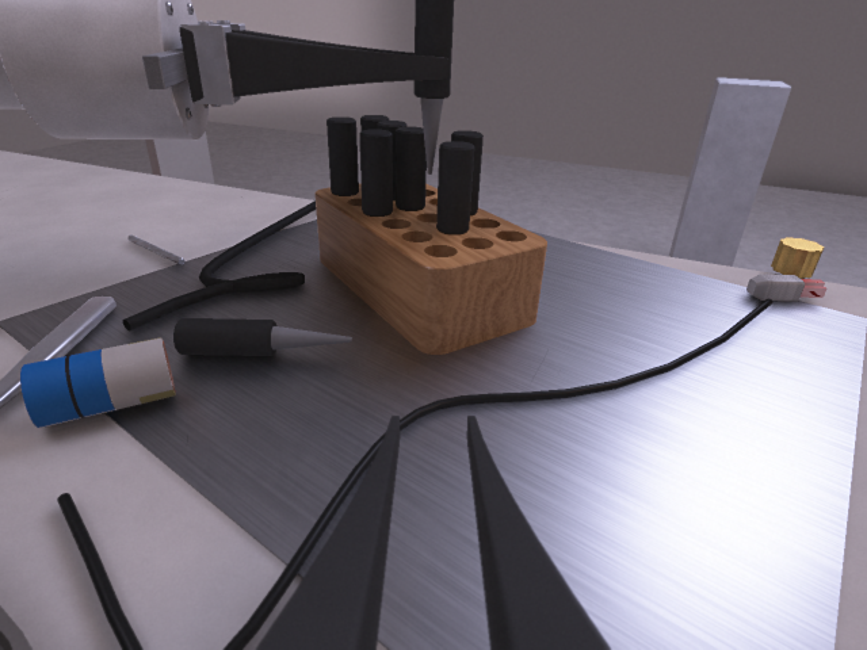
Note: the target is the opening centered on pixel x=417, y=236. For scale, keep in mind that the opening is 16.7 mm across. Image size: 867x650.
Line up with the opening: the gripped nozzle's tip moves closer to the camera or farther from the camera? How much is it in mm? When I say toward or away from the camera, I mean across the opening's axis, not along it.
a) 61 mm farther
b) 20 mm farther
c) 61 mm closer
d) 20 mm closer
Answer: d
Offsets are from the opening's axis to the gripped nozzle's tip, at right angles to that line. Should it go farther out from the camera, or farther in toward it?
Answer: Farther in toward the camera, 20 mm.
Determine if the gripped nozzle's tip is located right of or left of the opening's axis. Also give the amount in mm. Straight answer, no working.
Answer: Right, 6 mm
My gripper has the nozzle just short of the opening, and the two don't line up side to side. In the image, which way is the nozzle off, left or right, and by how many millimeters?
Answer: Right, 6 mm
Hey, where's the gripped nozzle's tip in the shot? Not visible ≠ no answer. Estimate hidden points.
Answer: (429, 173)
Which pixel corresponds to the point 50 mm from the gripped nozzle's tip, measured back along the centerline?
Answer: (432, 70)
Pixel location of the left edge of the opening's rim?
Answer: (401, 236)
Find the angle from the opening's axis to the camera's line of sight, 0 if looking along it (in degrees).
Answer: 70 degrees
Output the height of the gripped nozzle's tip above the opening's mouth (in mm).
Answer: 28 mm
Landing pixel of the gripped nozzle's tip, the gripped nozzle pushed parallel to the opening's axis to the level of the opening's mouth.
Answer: (428, 224)
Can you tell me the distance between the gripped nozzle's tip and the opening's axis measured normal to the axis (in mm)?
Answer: 21 mm
